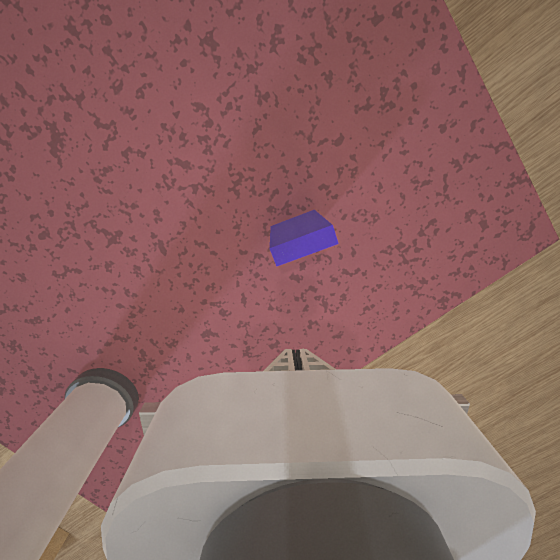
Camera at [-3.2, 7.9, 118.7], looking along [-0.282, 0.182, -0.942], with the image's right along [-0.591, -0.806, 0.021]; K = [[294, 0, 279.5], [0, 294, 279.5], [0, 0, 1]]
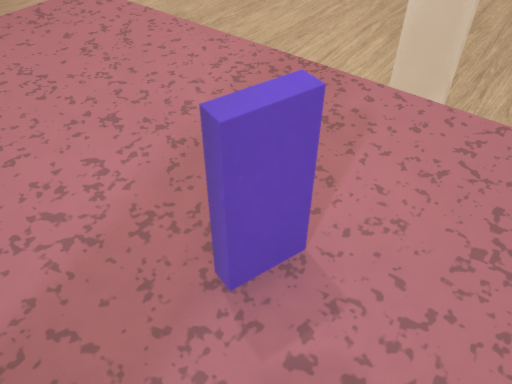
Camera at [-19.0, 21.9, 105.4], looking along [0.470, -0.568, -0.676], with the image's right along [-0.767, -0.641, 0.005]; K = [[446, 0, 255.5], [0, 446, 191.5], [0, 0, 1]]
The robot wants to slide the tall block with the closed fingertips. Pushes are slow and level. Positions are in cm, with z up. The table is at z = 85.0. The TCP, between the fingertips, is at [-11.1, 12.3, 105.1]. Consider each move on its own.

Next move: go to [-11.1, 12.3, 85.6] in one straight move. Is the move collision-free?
No.

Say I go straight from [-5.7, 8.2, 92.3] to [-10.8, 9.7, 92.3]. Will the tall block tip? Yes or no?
Yes

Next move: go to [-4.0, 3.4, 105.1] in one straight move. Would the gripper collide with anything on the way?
No.

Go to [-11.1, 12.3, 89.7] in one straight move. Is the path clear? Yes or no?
No
